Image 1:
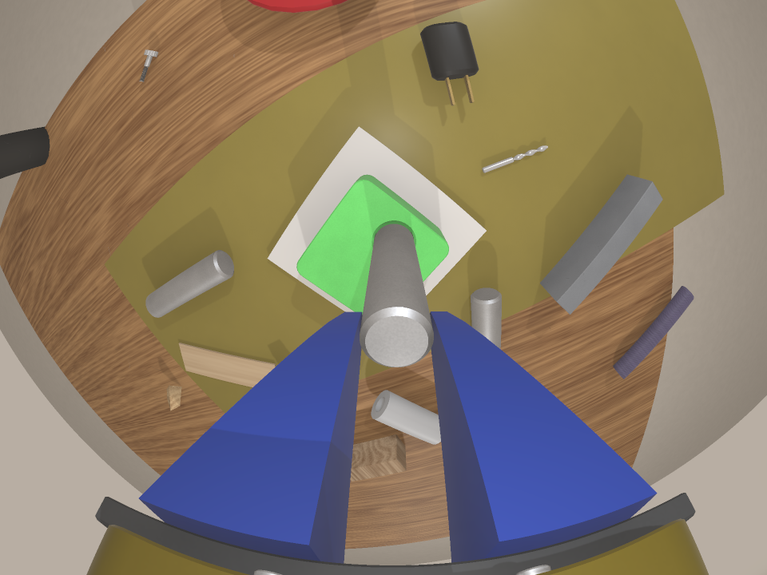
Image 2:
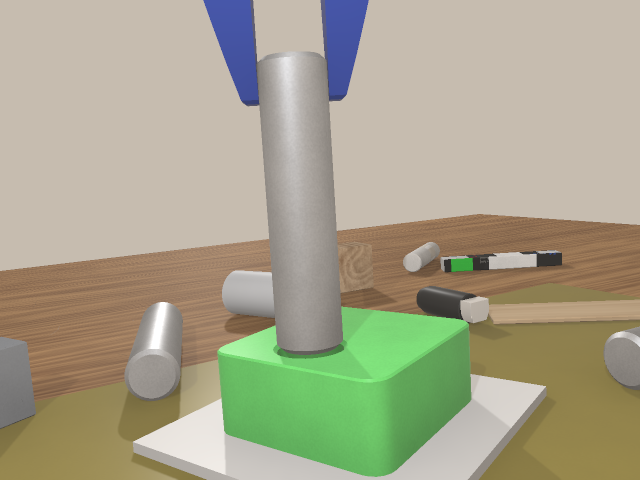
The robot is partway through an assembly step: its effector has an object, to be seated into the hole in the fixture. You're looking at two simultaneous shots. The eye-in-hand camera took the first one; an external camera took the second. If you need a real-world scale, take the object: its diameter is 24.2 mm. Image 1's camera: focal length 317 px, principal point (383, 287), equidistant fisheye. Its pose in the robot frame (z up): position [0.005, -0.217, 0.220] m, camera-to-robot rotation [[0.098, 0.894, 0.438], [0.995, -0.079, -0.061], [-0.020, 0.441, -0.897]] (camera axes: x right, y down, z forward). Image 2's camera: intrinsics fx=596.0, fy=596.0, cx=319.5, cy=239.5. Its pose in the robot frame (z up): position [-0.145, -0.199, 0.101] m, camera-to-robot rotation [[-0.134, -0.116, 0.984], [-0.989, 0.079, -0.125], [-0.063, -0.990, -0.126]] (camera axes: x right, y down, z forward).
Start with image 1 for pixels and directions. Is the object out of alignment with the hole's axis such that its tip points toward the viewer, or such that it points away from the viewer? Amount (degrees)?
0°
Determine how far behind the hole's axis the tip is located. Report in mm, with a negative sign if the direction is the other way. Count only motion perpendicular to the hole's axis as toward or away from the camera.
0
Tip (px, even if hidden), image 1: (393, 242)
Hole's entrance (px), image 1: (393, 242)
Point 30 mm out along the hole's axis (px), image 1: (394, 259)
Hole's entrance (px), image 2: (310, 346)
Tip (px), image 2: (310, 346)
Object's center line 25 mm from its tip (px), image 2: (305, 278)
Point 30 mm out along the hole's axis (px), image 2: (304, 265)
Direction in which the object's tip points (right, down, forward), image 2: [0.06, 0.99, 0.13]
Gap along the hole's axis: 0 mm
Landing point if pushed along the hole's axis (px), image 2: (310, 346)
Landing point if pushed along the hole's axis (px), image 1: (393, 242)
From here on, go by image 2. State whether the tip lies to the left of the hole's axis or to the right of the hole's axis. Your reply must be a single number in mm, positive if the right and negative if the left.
0
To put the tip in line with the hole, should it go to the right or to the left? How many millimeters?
0 mm
